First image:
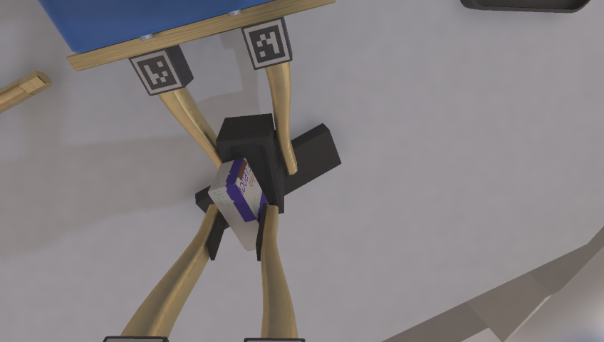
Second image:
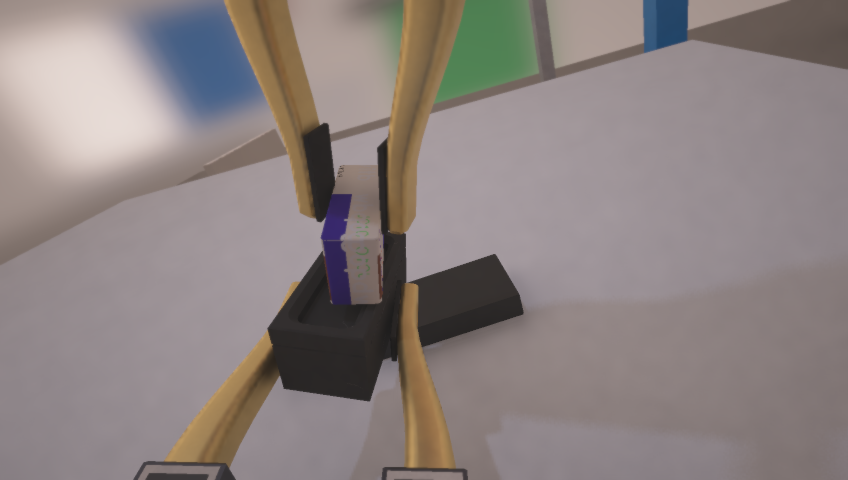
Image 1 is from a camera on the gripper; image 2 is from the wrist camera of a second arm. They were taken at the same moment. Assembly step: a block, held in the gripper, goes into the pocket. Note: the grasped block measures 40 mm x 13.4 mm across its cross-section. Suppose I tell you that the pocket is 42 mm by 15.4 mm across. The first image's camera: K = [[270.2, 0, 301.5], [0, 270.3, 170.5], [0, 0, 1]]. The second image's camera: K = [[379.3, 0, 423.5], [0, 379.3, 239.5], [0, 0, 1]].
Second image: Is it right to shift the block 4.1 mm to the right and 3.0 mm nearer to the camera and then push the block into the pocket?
Not yet. That move goes the wrong way. Tilt the block's tail end 5° further from the camera, pivoting on its leading end. Roll it 13° clockwise, as seen from its tail end. Shift the block 4.1 mm to the left and 3.0 mm nearer to the camera. Then push it straight in.
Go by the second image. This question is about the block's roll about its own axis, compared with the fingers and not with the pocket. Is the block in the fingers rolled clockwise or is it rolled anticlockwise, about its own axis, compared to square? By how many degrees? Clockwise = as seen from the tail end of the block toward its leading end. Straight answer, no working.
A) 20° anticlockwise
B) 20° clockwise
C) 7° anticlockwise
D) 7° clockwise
A
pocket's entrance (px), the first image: (253, 181)
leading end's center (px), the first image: (249, 191)
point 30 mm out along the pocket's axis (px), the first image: (246, 227)
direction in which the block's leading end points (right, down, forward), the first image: [0.00, -0.56, 0.83]
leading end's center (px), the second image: (361, 257)
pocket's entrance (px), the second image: (348, 271)
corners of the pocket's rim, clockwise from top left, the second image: (346, 234), (389, 238), (351, 323), (293, 316)
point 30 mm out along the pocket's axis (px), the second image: (338, 177)
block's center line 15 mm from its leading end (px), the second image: (357, 215)
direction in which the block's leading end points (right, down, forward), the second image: [-0.03, 0.81, 0.59]
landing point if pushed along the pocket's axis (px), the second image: (361, 264)
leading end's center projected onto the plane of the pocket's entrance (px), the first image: (249, 188)
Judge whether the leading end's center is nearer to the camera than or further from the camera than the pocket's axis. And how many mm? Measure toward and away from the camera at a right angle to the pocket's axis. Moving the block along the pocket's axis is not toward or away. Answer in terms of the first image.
4.9 mm further
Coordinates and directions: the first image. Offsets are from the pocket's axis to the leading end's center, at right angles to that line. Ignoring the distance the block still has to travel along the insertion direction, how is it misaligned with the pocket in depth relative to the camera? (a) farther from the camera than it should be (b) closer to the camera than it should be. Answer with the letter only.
a
